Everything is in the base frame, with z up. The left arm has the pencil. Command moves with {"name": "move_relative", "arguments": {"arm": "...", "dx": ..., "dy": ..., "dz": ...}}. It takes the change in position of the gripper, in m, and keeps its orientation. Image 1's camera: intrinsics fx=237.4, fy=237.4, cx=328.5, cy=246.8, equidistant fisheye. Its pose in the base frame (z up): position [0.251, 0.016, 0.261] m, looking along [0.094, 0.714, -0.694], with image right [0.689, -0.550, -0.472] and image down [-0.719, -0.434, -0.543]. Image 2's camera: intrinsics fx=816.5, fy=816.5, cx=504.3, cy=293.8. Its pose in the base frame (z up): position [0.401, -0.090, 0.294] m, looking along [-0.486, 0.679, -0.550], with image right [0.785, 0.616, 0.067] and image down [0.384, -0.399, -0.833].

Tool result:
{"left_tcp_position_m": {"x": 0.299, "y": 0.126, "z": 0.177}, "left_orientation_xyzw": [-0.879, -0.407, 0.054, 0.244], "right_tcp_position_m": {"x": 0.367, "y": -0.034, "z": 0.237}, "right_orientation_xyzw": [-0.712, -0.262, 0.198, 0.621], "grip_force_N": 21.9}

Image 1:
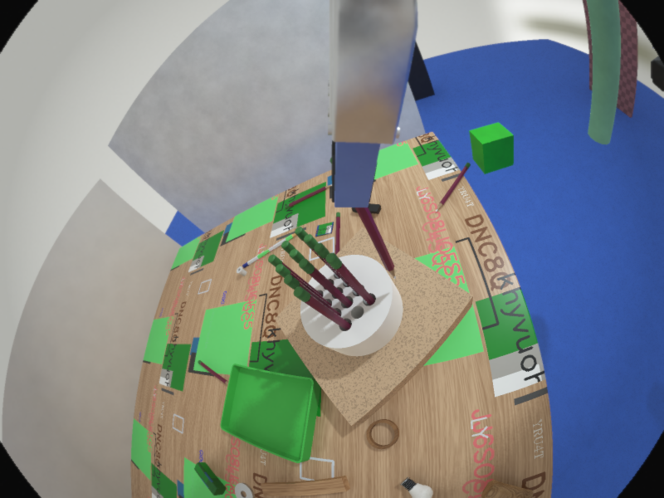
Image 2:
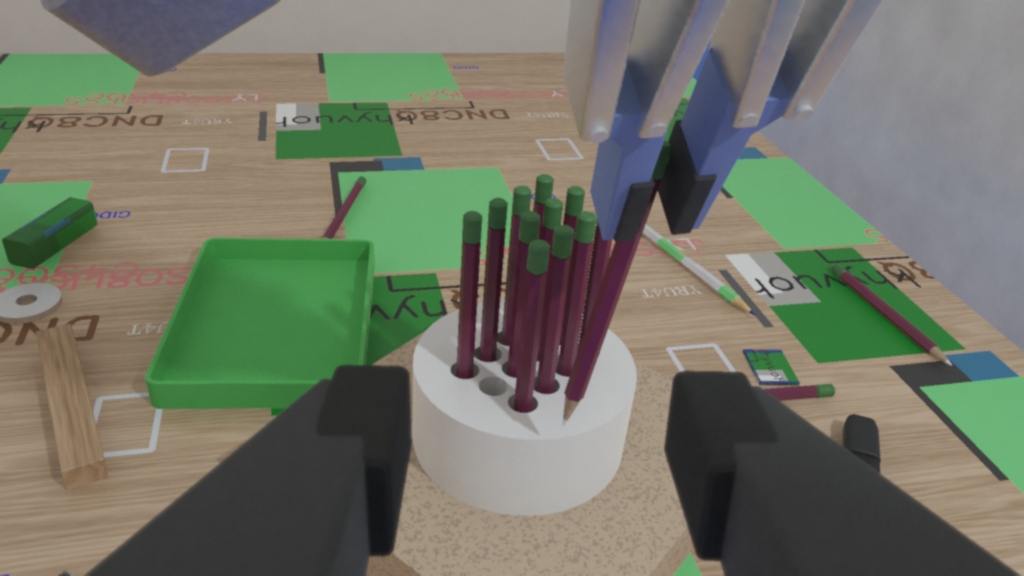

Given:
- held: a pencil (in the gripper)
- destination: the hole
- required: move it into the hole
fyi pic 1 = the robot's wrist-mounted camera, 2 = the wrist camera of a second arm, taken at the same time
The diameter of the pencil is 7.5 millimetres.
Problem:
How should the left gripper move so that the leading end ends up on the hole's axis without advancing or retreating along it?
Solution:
{"name": "move_relative", "arguments": {"arm": "left", "dx": -0.043, "dy": 0.012, "dz": 0.000}}
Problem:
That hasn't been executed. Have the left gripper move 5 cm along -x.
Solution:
{"name": "move_relative", "arguments": {"arm": "left", "dx": -0.050, "dy": 0.000, "dz": 0.000}}
